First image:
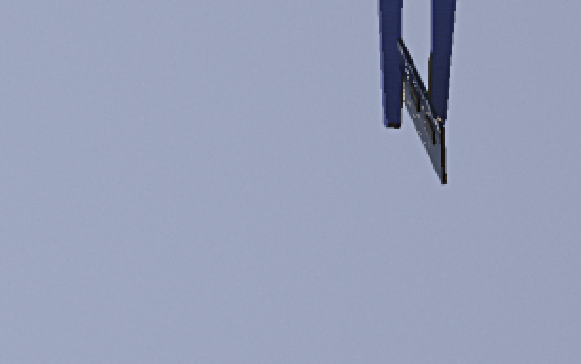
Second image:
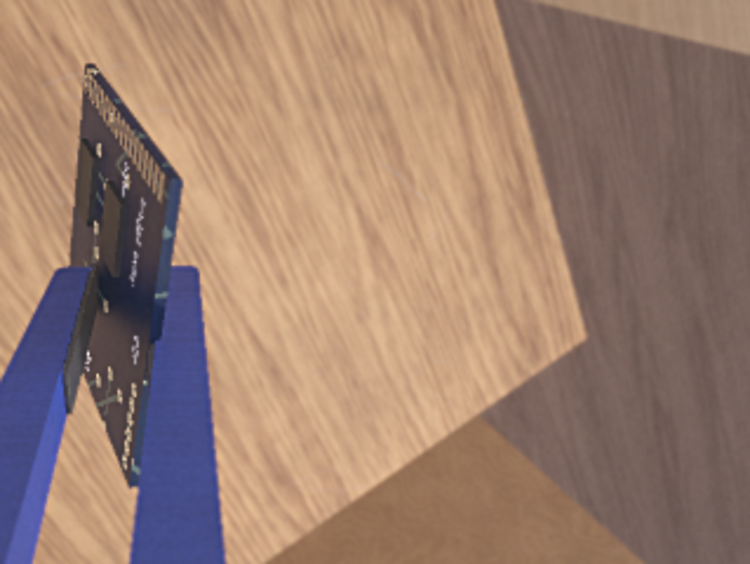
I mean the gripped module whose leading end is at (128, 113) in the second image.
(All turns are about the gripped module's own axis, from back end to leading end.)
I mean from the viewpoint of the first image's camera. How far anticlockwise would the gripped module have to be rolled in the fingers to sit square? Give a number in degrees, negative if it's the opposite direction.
-21.8

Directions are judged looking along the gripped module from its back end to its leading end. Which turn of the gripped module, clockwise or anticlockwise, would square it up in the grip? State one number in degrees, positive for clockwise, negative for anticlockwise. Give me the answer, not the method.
-21.8
